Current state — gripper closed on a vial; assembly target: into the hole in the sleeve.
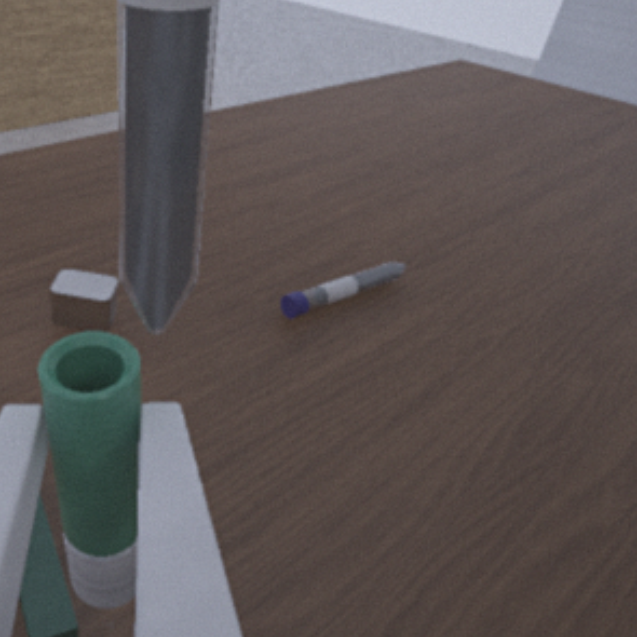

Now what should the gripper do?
Swing the vial's rear end 2° to the far side, pivoting on its tip. Move the vial 11 mm left and 5 mm to the far side. Then push it straight in.

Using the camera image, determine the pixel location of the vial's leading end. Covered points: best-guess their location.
(156,328)

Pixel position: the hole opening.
(89,362)

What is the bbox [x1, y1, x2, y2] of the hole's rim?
[54, 339, 124, 386]

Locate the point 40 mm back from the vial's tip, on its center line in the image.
(166,54)

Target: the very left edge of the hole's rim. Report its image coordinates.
(54,364)

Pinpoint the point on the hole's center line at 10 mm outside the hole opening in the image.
(84,314)

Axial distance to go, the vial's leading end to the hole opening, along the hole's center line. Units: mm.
11 mm

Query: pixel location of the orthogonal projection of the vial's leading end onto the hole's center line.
(84,311)
